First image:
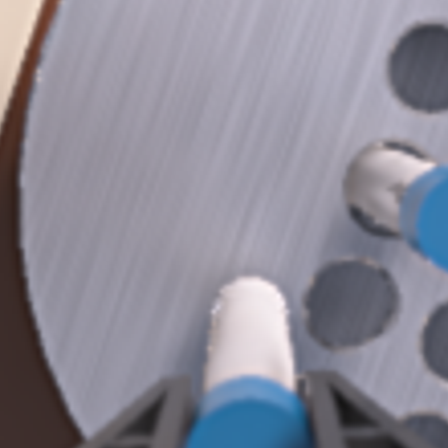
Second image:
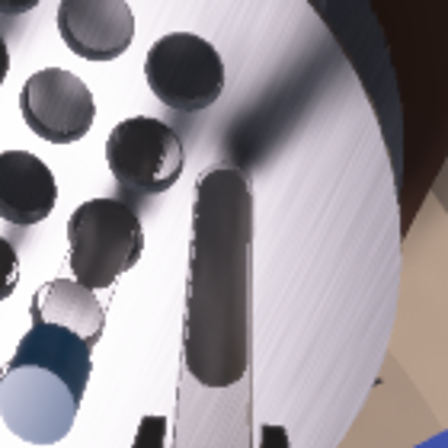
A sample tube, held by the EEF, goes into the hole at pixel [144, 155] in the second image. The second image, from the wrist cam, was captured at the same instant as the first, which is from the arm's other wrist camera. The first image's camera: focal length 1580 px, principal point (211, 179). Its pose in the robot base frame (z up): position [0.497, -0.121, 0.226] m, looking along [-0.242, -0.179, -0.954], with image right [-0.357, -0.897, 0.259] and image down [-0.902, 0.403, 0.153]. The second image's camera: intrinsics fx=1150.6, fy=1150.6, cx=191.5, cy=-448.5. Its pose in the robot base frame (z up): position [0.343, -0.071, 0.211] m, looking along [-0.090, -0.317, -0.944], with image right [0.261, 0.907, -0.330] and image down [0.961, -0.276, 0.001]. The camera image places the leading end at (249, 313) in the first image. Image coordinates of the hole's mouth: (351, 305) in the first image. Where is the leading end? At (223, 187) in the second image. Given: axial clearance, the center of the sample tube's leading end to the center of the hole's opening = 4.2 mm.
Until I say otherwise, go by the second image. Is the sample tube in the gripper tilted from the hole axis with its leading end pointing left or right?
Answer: Left

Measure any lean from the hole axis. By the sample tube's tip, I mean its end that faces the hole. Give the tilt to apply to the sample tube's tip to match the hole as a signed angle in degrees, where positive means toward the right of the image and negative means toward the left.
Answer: +8°

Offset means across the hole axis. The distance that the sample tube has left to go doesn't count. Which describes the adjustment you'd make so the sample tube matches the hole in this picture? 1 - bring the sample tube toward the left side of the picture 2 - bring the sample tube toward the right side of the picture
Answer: 1

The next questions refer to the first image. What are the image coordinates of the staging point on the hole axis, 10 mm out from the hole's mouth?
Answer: (366, 319)

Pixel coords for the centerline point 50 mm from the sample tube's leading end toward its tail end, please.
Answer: (249, 413)

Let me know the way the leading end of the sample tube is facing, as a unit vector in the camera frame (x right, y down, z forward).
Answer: [0.02, -0.12, 0.99]

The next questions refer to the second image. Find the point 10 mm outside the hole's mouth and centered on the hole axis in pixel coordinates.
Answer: (129, 190)

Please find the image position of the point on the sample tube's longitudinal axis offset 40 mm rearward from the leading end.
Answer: (215, 377)

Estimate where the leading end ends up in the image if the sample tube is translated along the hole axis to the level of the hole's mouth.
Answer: (228, 172)

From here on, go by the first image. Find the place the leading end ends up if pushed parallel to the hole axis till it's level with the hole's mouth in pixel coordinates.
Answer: (245, 307)

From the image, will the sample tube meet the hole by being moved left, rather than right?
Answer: No

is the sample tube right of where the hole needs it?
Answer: no
